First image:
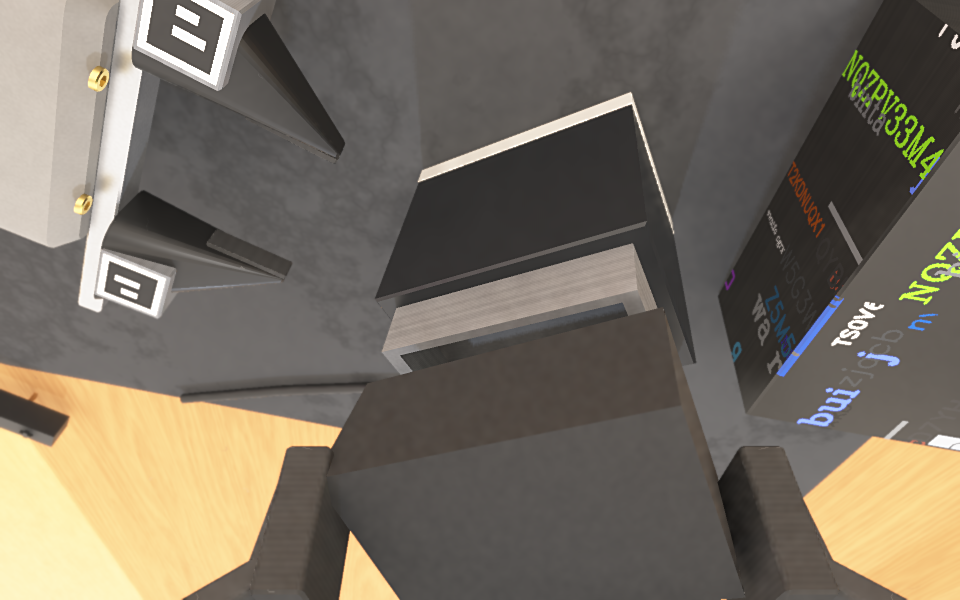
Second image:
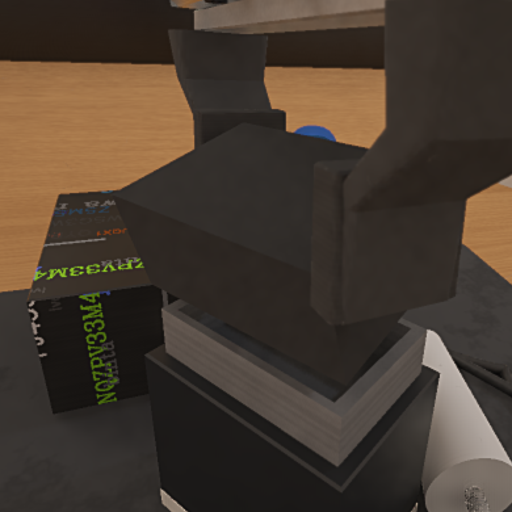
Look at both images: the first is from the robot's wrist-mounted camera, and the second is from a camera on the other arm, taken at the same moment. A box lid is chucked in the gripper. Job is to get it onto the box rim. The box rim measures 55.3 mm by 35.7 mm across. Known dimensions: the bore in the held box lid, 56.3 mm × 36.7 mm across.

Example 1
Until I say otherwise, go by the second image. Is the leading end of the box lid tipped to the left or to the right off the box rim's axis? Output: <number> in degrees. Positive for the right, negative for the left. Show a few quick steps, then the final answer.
Leading end at (295, 273)
20 mm back along its center line: (279, 204)
If it were straight, that would be at (297, 197)
The difference has a component of 18.0 px to the left
At about 4.53 px/mm, that's 18.0 / 4.53 = 4.0 mm
Its tail end leans asin(4.0 / 20) = 12° that way, so its leading end points to the right
=> 12
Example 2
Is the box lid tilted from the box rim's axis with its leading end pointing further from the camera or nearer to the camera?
Further
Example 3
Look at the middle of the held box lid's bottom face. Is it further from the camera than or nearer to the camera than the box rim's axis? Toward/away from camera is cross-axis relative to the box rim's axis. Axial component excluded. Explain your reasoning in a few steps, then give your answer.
The second image: leading end at (295, 273), box rim at (294, 319)
The first image: leading end at (539, 427), box rim at (532, 378)
Let g be the gap along the axis, d the offset away from the second image's camera, and s the offset to the right in the second image
s ≈ 0.0 mm
In the second image it looks 10.7 mm out along the axis: 0.81 g + 0.59 d = 10.7
In the first image it looks 2.3 mm across the axis (right is positive): 0.91 d - 0.41 s = 2.3
Solving: g = 11.4 mm, d = 2.5 mm
=> Further
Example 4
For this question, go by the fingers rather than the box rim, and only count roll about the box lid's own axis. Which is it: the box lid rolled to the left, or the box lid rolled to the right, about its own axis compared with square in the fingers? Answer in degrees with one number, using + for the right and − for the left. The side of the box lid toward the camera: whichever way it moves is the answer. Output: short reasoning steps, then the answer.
Across its leading end, its midline runs from (234, 328) to (344, 229)
Square in the fingers, that would run from (216, 311) to (365, 241)
So it's rolled about 23° to the right
=> 23
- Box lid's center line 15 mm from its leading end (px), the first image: (532, 484)
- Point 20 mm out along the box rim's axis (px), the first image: (525, 461)
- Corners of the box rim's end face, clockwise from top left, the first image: (381, 352), (637, 289), (683, 405), (457, 442)
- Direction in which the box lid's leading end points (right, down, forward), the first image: [0.17, -0.49, 0.86]
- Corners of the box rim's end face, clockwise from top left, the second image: (161, 308), (264, 256), (427, 329), (341, 417)
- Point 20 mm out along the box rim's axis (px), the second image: (296, 247)
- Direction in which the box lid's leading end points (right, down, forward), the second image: [0.11, 0.83, 0.55]
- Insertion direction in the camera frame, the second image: [-0.07, 0.91, 0.41]
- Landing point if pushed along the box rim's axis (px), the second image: (294, 313)
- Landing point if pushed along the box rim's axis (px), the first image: (542, 382)
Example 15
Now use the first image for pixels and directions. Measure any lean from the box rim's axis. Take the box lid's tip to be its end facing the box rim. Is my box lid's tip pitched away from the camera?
Yes.
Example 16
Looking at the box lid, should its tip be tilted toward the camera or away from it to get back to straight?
toward
